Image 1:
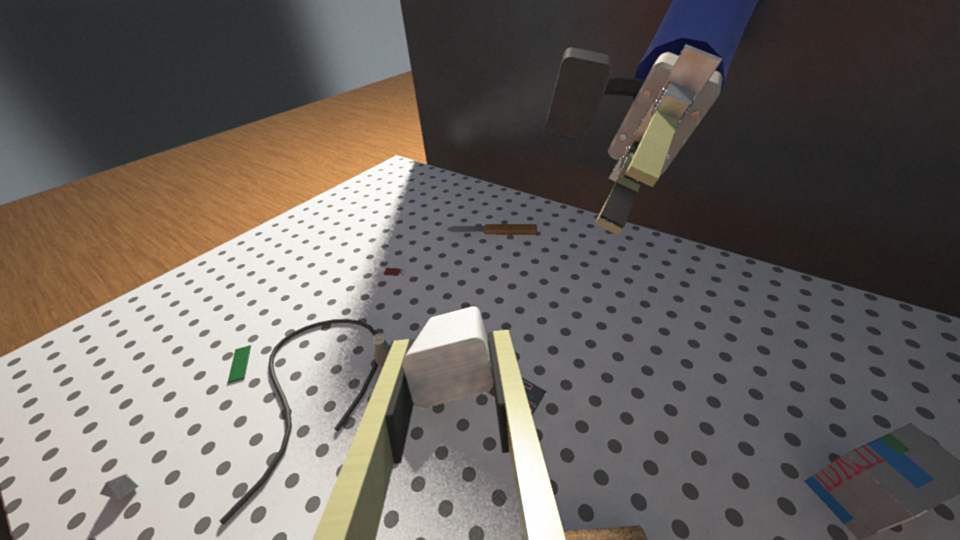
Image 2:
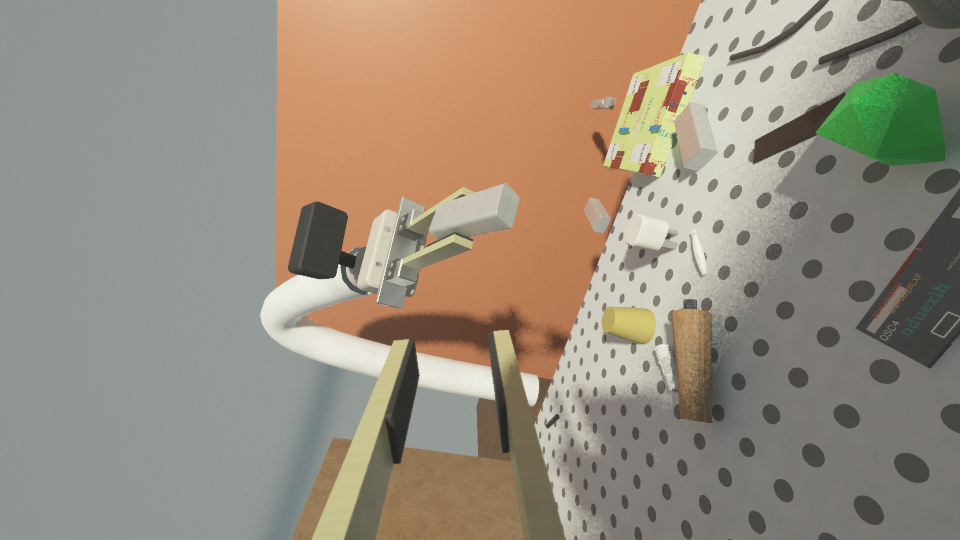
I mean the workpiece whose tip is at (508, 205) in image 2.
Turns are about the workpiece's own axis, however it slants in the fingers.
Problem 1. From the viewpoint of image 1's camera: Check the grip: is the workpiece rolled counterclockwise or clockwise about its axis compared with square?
counterclockwise

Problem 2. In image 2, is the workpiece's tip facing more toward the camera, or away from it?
toward

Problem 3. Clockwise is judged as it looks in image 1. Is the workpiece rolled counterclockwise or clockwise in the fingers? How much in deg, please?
counterclockwise, 9°
